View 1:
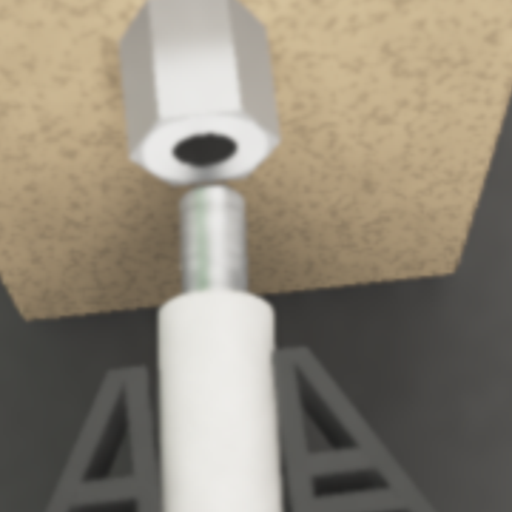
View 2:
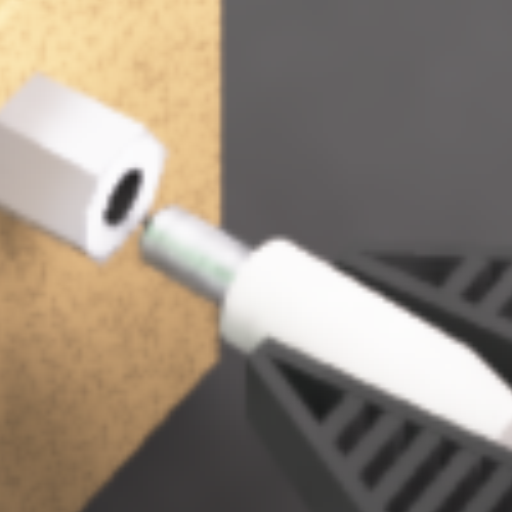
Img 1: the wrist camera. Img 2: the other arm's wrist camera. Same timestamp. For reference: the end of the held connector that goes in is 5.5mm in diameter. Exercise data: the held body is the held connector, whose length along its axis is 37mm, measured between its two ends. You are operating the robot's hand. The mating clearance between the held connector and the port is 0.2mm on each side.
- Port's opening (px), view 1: (205, 149)
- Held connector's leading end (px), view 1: (212, 195)
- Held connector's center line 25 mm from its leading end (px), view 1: (220, 478)
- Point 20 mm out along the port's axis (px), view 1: (229, 374)
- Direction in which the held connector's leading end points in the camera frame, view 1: [-0.04, -0.97, 0.25]
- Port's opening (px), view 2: (122, 197)
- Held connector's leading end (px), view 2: (153, 230)
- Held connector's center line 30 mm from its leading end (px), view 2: (440, 401)
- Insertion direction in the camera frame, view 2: [-0.81, -0.48, 0.34]
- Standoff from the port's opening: 3.0 mm
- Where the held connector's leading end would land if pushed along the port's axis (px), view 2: (124, 214)
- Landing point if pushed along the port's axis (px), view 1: (208, 163)
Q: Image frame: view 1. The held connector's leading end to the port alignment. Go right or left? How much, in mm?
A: Left, 0.1 mm
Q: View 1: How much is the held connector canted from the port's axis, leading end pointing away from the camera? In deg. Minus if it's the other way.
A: 1
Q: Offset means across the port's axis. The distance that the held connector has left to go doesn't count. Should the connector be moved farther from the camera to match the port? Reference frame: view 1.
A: No
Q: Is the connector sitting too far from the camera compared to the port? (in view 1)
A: Yes
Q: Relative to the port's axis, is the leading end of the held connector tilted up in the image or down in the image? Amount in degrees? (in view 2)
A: Up, 3°
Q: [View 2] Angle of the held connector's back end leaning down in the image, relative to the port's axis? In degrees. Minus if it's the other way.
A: 3
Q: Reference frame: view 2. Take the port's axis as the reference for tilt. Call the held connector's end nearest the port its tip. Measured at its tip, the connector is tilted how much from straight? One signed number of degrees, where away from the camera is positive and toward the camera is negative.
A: +3°
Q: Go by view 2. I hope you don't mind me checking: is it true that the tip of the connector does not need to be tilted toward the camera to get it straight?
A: No
